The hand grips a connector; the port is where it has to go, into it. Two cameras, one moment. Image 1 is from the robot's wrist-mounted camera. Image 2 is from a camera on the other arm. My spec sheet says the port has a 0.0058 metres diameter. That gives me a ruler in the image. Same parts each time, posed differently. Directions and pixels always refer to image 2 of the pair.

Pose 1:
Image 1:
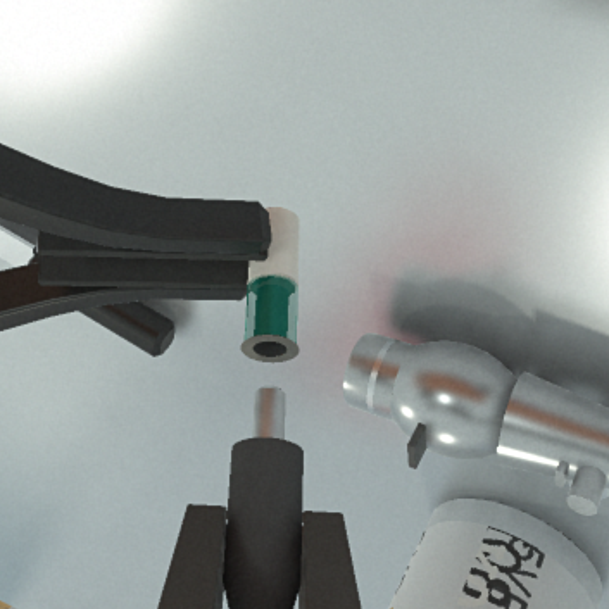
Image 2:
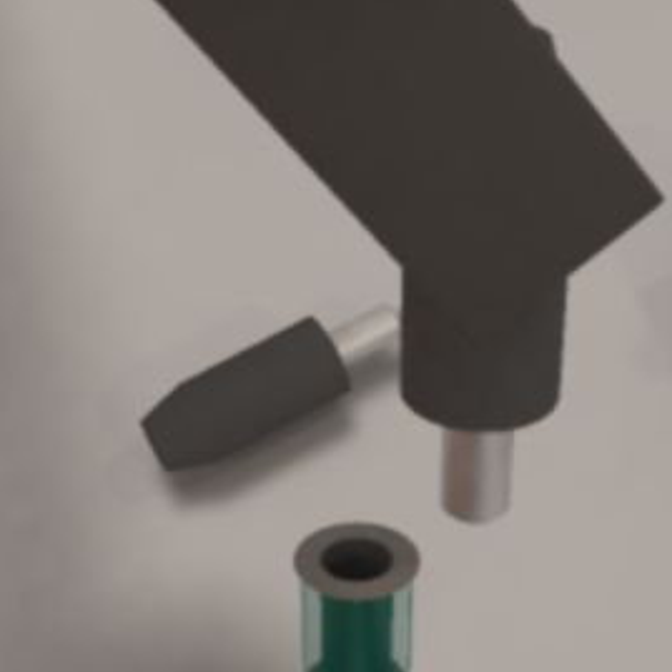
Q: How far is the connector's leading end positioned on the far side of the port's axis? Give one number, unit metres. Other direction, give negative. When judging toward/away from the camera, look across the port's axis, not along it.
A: 0.003
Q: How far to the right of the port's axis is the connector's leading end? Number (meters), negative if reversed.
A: 0.009
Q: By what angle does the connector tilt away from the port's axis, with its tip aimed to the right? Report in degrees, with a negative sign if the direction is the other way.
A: 0.0
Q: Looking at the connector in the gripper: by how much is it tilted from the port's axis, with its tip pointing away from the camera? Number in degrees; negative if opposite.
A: 0.0
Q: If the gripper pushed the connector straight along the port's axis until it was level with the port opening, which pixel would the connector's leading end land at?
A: (473, 543)

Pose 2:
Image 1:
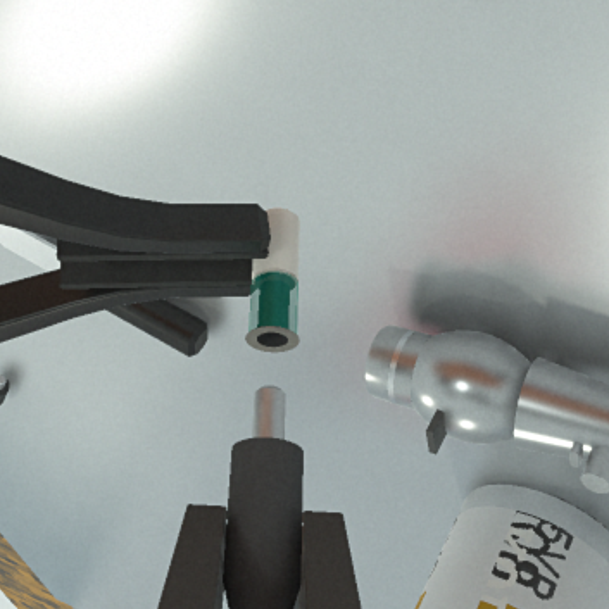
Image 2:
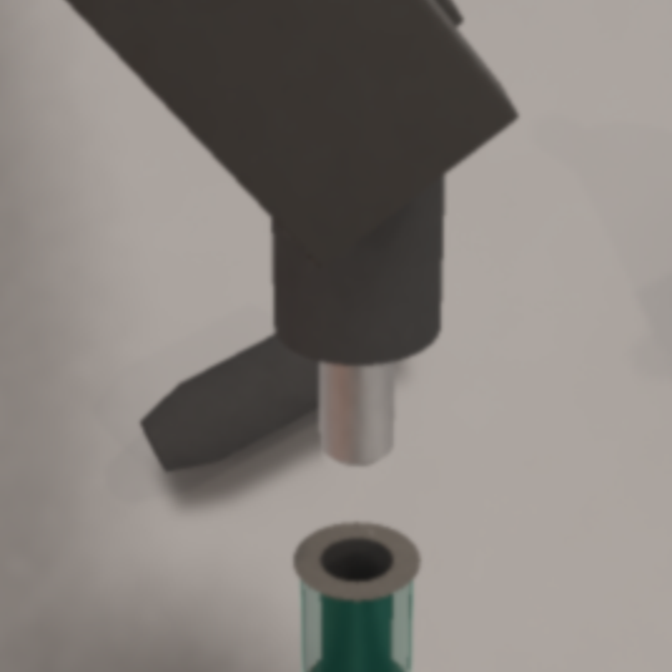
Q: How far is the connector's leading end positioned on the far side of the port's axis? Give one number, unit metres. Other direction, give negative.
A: 0.000
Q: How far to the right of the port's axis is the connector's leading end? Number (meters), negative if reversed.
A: 0.000
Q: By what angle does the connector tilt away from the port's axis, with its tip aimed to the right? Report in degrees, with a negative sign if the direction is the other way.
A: 0.0
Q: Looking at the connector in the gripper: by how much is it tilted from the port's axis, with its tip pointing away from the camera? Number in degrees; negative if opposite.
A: 0.0
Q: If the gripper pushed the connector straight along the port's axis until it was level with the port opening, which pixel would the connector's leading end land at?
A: (356, 560)

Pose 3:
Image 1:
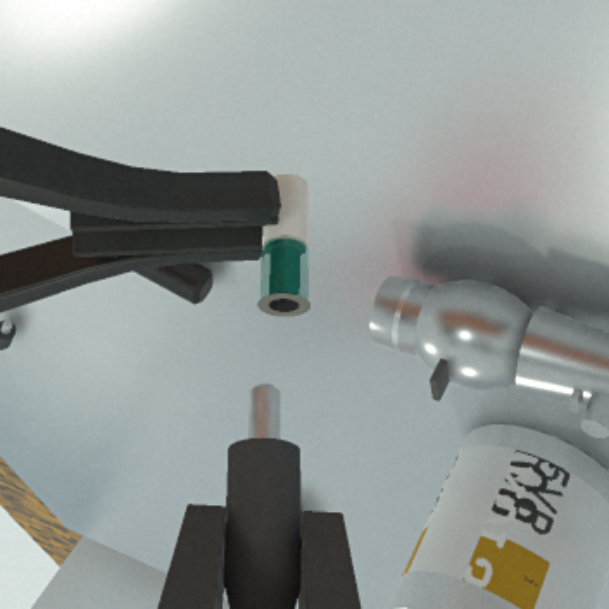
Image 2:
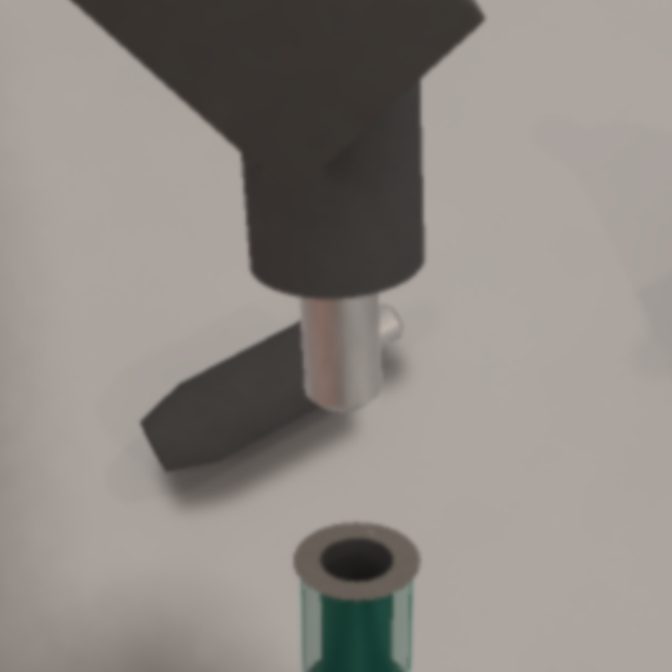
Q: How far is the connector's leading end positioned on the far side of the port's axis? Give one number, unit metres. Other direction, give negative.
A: -0.003
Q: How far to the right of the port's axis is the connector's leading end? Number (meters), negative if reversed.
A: -0.001
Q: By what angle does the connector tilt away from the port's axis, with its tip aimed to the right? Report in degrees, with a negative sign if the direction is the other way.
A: 2.5
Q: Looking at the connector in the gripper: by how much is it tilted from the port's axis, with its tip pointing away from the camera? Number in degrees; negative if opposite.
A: -0.9
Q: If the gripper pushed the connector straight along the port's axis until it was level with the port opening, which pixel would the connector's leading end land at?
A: (344, 585)

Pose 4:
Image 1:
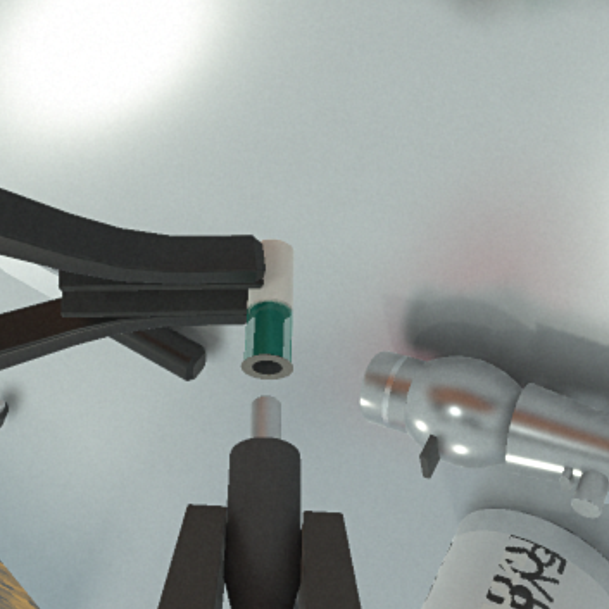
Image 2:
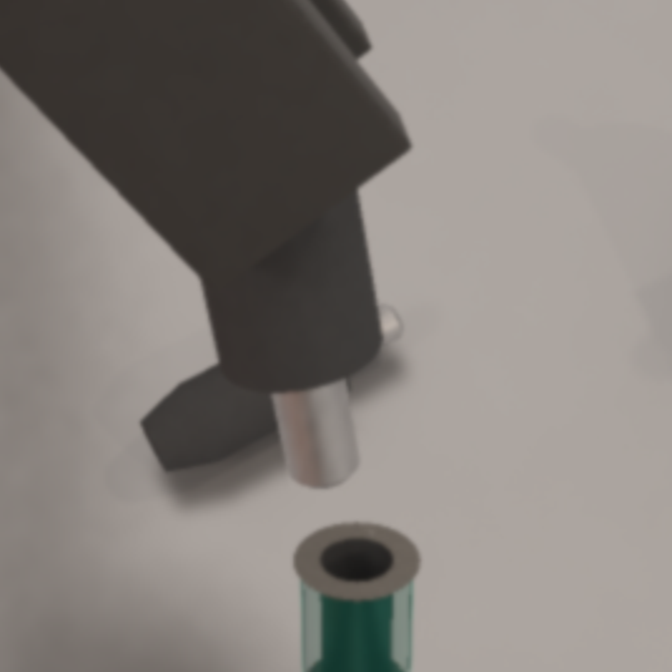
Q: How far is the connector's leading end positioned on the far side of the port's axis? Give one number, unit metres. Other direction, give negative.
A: 0.000
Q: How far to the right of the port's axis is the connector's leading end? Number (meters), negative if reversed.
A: -0.002
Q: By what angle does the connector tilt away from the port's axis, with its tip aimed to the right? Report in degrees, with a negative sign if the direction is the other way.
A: 9.1
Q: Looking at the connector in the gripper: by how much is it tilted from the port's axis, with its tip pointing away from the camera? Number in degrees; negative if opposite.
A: -0.2
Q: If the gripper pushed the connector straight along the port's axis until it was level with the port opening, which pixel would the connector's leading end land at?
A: (326, 561)

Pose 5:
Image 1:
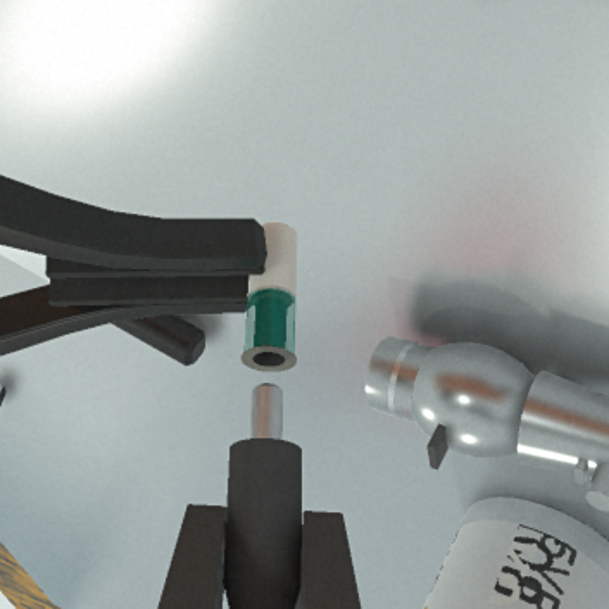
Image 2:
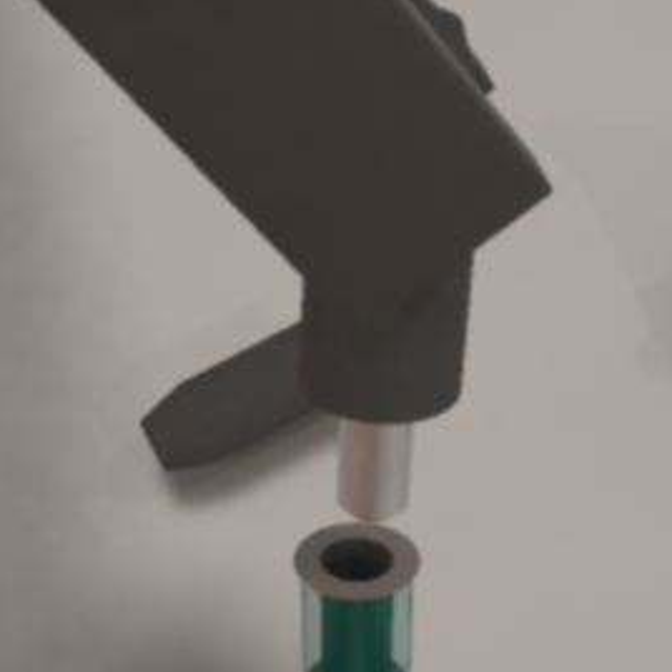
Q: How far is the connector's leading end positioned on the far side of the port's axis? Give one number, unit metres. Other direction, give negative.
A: 0.000
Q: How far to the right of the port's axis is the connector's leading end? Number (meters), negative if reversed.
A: 0.001
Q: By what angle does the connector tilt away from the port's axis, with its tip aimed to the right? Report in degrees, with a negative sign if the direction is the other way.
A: -2.9
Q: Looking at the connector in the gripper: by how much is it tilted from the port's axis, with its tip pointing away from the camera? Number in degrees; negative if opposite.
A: -1.5
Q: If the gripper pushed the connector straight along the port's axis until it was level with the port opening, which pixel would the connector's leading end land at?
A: (371, 559)
